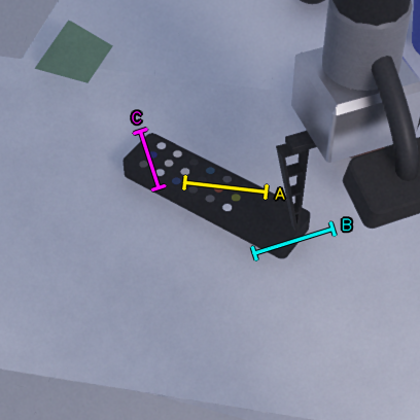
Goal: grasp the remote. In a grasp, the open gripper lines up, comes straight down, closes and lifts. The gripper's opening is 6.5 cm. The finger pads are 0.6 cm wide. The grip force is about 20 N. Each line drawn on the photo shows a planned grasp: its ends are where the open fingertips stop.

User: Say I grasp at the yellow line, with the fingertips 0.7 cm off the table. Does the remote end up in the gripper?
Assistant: No.
